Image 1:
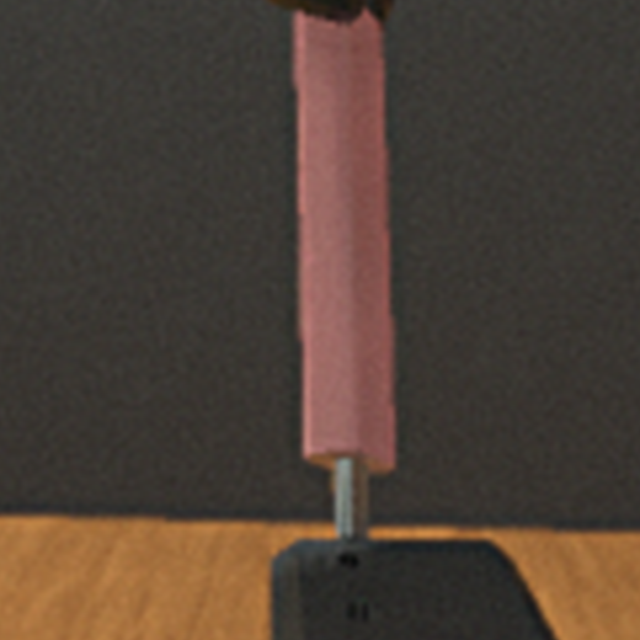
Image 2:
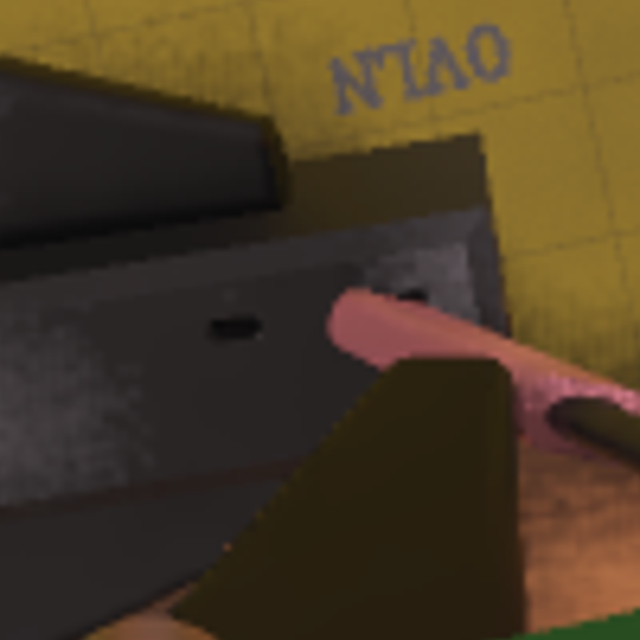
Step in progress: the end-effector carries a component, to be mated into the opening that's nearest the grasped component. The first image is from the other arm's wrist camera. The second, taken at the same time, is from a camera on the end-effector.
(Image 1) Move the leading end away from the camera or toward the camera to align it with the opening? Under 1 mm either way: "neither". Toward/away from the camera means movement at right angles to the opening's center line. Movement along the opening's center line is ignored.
away

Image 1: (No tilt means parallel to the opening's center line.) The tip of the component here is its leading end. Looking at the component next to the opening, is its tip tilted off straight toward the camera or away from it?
Its tip is tilted off toward the camera.

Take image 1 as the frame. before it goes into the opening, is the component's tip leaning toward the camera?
yes

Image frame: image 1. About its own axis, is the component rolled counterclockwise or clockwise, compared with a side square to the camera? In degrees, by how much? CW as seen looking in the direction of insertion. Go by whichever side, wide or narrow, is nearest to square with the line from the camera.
Can't tell exactly from this view: probably between 59° clockwise and 14° clockwise. A closer look or another angle would help.

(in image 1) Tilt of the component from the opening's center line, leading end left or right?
right

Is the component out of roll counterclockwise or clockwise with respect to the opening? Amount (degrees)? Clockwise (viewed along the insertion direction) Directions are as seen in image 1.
Unclear from this view: somewhere between 36° clockwise and 6° clockwise. A closer look or another angle would help.
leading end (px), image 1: (352, 538)
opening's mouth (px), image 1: (350, 558)
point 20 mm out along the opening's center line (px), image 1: (352, 254)
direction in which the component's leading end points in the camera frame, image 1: [0.02, 0.98, -0.18]
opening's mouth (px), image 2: (399, 302)
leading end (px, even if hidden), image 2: (361, 316)
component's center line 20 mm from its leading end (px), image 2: (473, 367)
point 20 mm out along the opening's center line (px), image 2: (390, 382)
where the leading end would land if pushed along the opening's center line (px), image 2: (363, 309)
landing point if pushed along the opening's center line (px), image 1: (352, 569)

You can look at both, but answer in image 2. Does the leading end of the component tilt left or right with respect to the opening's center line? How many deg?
22° left

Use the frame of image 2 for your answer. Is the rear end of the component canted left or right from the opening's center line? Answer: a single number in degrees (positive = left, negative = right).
-22
